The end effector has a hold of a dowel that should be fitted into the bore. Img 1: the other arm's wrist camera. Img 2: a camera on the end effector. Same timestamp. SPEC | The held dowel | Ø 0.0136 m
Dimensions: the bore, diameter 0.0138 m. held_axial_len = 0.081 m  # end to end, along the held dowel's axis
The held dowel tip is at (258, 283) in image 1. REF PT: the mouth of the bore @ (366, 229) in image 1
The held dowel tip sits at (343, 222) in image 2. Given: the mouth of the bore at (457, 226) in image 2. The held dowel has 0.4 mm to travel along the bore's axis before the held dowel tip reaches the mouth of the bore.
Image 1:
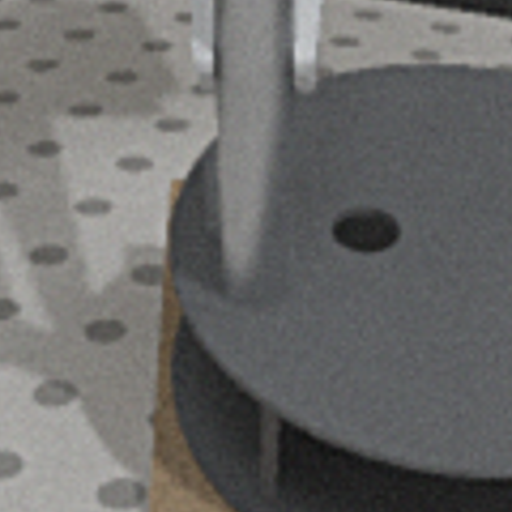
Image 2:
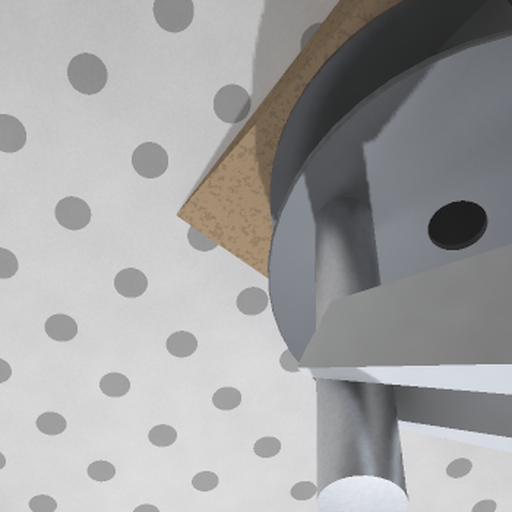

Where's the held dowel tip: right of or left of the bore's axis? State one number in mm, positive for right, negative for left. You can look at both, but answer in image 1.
-20.1
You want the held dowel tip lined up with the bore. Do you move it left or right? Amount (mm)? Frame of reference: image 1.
20.1 mm right
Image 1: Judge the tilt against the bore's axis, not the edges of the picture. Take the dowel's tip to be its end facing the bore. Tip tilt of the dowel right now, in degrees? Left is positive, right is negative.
-2°
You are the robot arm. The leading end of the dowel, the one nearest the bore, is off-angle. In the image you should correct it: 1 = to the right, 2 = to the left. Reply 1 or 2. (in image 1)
2
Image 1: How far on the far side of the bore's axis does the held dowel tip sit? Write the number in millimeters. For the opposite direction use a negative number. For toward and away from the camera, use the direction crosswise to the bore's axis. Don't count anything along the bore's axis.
-17.8
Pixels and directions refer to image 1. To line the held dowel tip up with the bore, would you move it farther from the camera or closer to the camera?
farther
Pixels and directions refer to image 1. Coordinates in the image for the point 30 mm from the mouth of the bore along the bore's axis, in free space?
(378, 110)
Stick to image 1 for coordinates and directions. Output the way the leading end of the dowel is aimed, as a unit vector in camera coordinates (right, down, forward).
[-0.05, 0.62, 0.79]
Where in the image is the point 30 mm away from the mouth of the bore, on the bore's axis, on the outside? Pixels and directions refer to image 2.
(483, 306)
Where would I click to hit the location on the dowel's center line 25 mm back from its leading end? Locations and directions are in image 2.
(347, 285)
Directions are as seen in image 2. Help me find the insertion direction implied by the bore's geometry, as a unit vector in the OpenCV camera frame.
[0.05, -0.69, 0.72]
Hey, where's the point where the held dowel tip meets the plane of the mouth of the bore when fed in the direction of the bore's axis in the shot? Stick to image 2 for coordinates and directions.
(343, 221)
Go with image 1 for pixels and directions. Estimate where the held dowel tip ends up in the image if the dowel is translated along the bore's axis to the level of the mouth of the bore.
(258, 284)
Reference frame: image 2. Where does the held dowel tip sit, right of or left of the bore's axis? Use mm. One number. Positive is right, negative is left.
-25.2
